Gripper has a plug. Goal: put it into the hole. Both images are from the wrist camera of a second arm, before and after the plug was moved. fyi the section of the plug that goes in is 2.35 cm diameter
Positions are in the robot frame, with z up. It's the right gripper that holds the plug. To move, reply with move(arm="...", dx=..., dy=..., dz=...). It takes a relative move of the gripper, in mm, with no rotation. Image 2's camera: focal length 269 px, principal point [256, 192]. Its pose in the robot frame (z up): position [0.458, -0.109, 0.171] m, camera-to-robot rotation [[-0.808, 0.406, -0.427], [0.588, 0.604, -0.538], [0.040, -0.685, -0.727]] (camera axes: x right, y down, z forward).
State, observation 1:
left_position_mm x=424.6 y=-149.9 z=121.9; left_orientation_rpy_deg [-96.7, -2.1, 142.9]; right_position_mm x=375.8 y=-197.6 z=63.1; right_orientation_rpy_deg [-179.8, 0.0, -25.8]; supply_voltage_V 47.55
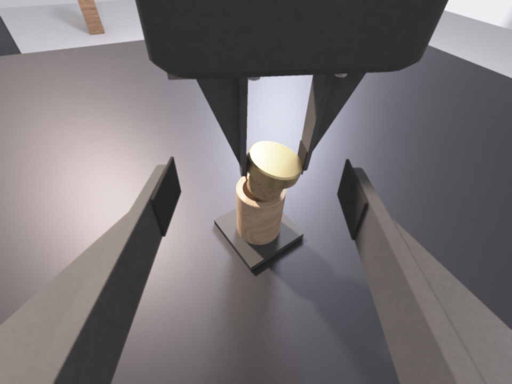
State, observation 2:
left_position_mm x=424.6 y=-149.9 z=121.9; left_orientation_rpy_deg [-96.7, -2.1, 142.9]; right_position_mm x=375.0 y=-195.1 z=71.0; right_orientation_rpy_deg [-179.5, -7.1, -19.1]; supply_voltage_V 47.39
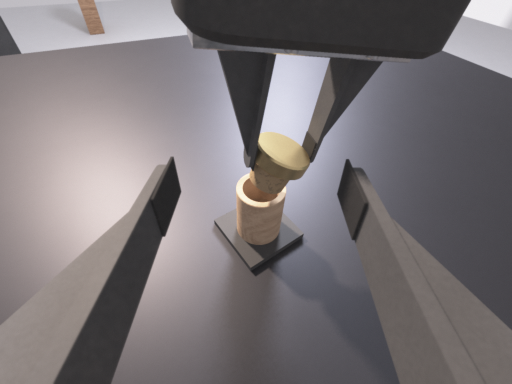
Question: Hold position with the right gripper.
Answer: move(arm="right", dx=0.0, dy=0.0, dz=0.0)
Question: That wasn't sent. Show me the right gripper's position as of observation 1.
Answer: x=375.8 y=-197.6 z=63.1
